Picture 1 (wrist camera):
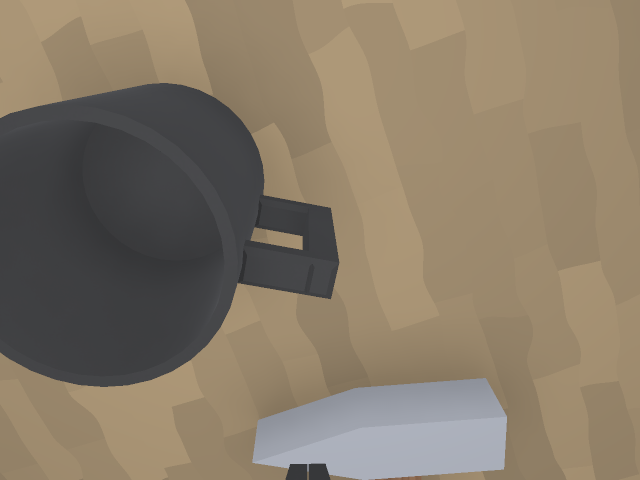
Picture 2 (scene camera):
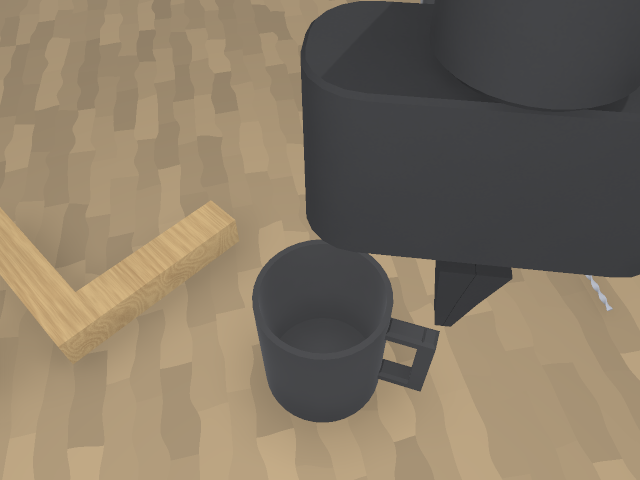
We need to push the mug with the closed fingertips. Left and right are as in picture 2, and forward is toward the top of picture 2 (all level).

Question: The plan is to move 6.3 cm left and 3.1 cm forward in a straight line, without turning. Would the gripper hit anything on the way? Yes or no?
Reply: No
